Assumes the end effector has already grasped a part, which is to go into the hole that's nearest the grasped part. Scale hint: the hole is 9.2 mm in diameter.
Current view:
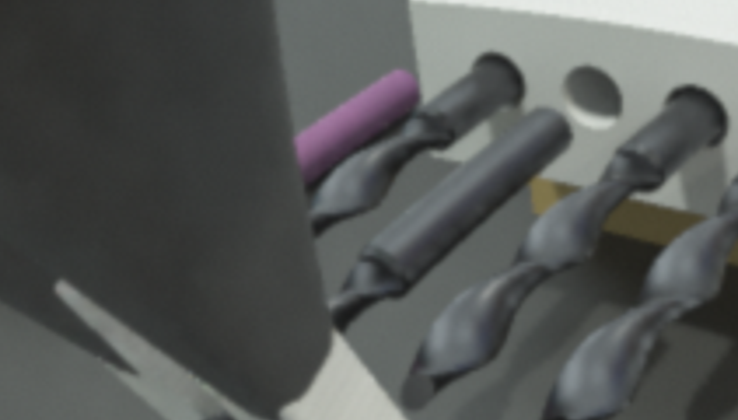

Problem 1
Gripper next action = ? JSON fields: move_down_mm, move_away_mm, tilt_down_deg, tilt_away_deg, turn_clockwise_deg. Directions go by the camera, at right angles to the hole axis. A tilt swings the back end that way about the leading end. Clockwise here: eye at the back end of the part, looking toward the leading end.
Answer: {"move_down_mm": 0.0, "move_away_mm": 0.0, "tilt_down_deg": 0, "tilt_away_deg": 0, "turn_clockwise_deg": 0}
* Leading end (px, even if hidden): (552, 128)
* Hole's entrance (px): (591, 97)
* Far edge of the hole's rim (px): (570, 113)
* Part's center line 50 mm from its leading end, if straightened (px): (269, 386)
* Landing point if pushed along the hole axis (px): (592, 97)
